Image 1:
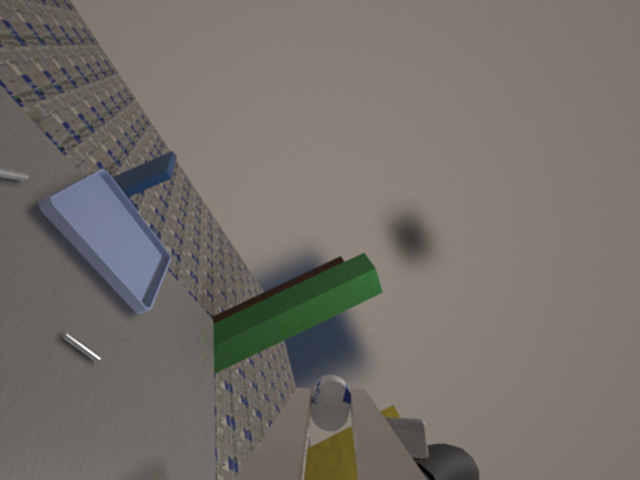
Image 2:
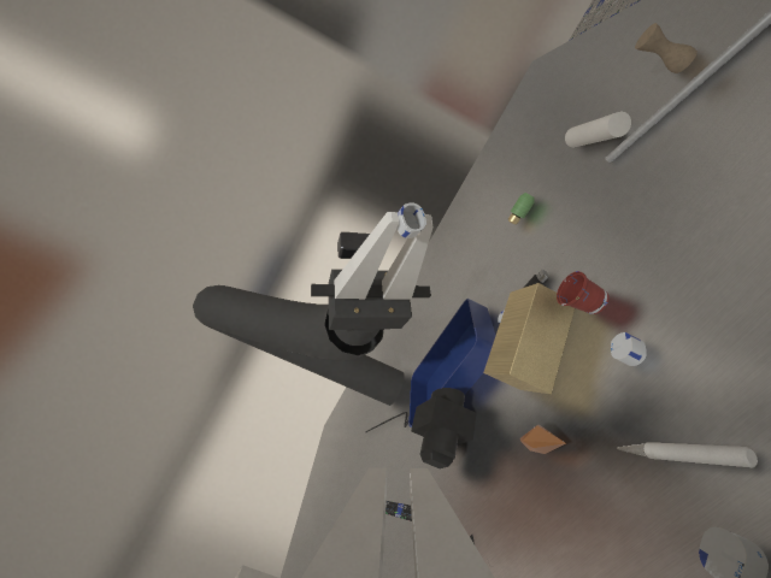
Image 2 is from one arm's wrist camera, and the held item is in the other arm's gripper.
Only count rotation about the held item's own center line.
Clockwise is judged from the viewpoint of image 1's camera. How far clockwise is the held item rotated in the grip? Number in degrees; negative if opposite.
+16

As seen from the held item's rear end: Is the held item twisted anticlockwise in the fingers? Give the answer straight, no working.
no
